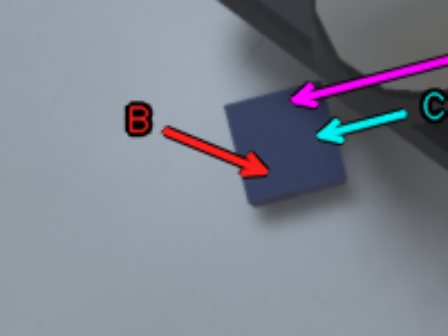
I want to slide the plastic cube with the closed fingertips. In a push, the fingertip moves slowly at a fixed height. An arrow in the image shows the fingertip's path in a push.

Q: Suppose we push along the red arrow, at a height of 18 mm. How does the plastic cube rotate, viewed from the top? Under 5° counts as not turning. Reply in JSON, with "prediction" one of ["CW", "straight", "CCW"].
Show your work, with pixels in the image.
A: The push goes from (166, 131) to (263, 171).
In the image, it goes mostly right.
The center of mass is at (286, 146).
The push's line passes below the center of mass.
Pushing right, below the center of mass, turns it counterclockwise.
Answer: {"prediction": "CCW"}
